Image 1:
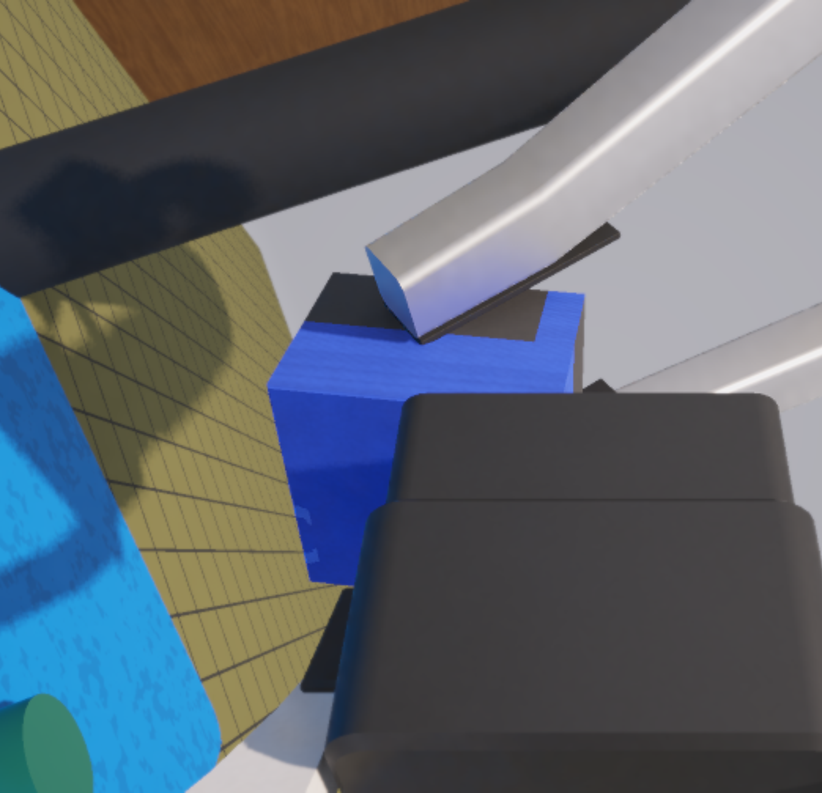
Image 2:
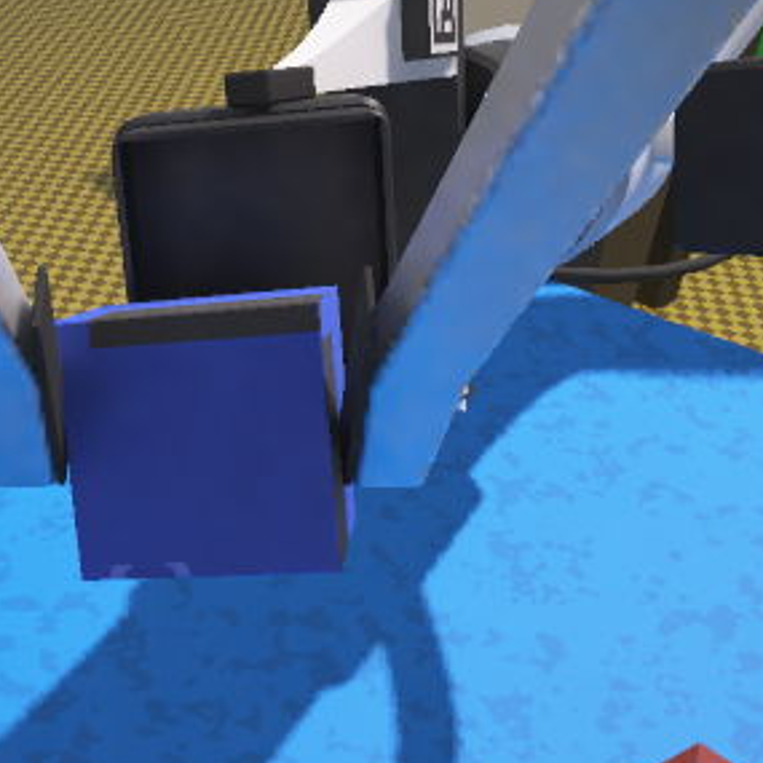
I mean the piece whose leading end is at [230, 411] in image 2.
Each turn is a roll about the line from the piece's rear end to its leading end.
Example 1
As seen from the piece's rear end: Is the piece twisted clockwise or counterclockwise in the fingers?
counterclockwise

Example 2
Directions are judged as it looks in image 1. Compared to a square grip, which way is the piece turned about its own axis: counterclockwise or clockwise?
clockwise

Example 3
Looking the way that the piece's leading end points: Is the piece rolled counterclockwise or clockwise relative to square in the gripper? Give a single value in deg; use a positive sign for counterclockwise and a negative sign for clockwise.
5.7

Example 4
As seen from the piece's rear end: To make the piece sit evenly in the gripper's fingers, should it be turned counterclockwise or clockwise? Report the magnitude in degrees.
clockwise, 5.7°
